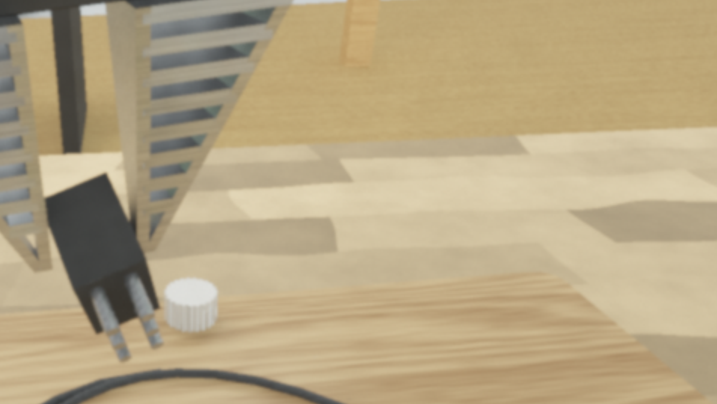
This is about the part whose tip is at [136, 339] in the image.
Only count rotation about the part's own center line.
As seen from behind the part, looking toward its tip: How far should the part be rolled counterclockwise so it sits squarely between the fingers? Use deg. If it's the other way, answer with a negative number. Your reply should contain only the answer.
+13

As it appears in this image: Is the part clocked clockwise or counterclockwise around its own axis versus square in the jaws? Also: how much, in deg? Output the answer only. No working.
Counterclockwise, 13°

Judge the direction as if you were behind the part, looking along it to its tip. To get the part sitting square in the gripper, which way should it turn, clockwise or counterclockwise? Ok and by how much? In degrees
Counterclockwise, 13°

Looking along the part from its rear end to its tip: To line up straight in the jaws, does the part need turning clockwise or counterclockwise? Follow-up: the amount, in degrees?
Counterclockwise, 13°
